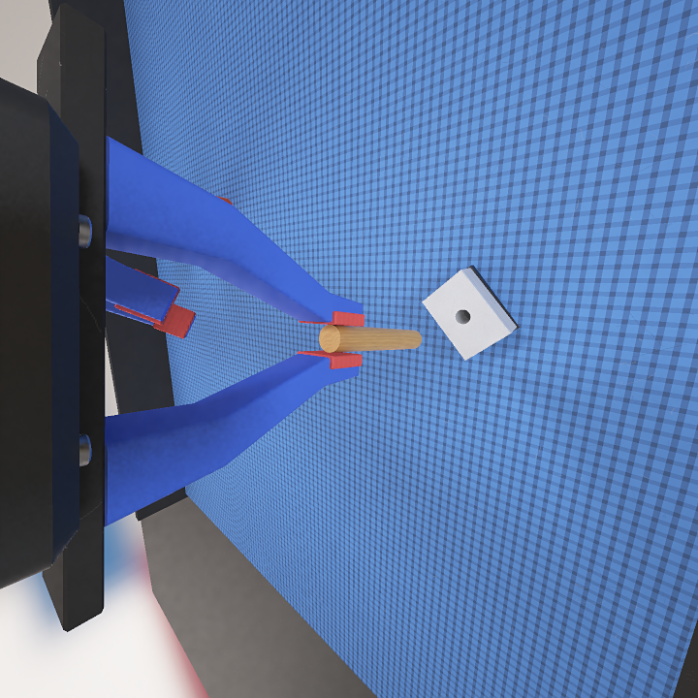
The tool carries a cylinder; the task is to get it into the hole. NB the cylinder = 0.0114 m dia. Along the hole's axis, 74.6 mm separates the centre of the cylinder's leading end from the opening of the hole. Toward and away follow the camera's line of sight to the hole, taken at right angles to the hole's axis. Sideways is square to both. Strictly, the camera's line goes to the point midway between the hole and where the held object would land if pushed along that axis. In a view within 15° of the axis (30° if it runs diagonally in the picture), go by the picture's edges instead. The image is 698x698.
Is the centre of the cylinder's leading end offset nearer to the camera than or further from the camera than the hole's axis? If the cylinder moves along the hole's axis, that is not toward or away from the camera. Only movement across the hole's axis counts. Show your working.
Tip at [412, 339], hole at [462, 316]
Gap along the axis ≈ 74.6 mm
Pushed straight in, it lands at [454, 317]
Its miss has a component of 7.8 px further from the camera
Scale that way ≈ 1.27 px/mm
Offset = 7.8 / 1.27 = 6.1 mm
Answer: Further
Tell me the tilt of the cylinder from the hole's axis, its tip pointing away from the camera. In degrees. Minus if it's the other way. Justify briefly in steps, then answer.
Tip at [412, 339]
50 mm back along its center line: [367, 339]
If it were straight, that would be at [367, 363]
The difference has a component of 9.9 px nearer to the camera
At about 1.66 px/mm, that's 9.9 / 1.66 = 6.0 mm
Its tail end leans asin(6.0 / 50) = 7° that way, so its tip points further from the camera
Answer: +7
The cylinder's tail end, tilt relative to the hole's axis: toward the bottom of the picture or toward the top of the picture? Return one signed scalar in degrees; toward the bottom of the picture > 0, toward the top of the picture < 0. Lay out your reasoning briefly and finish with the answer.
Tip at [412, 339]
50 mm back along its center line: [367, 339]
If it were straight, that would be at [367, 363]
The difference has a component of 21.3 px toward the top of the picture
At about 2.09 px/mm, that's 21.3 / 2.09 = 10.2 mm
Its tail end leans asin(10.2 / 50) = 12° that way, so its tip points toward the bottom of the picture
Answer: -12
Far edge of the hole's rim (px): [456, 320]
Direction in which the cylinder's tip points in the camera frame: [0.60, -0.02, 0.80]
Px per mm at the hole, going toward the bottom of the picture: 1.3
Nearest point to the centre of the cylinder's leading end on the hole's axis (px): [423, 339]
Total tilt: 14°
